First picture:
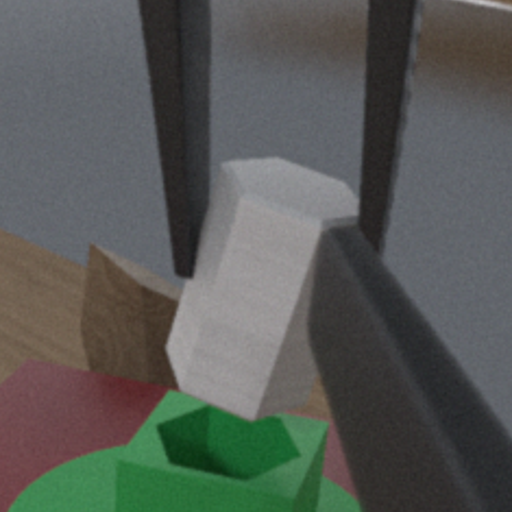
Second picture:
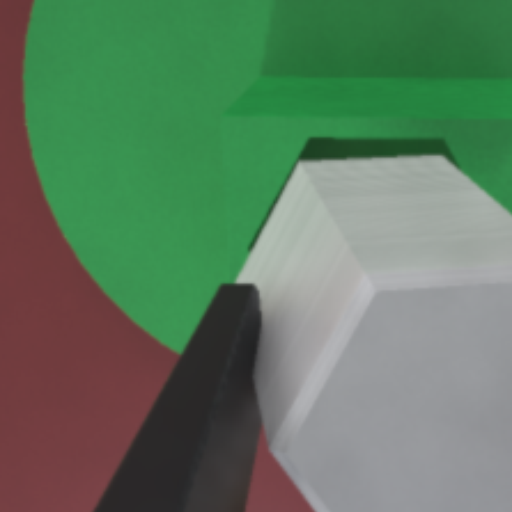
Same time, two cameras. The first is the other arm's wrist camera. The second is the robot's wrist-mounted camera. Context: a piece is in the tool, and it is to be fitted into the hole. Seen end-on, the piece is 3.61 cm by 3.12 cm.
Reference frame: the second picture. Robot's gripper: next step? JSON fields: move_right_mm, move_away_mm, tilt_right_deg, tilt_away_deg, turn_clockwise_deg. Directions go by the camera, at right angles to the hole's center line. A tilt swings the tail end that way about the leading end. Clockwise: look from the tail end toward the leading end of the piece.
{"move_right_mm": 0.2, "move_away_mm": 1.2, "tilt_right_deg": -13, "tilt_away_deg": 2, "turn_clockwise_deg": 1}
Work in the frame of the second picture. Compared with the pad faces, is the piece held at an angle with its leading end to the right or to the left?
left
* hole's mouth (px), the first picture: (227, 440)
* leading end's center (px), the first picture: (233, 380)
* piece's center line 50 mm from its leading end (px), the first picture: (297, 190)
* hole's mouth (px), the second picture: (377, 250)
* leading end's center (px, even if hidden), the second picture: (371, 274)
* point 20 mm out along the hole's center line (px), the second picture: (370, 293)
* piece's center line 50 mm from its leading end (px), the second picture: (466, 431)
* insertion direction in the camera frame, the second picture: [0.00, -0.36, 0.93]
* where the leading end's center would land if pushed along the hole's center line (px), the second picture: (377, 242)
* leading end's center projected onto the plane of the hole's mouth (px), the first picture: (228, 438)
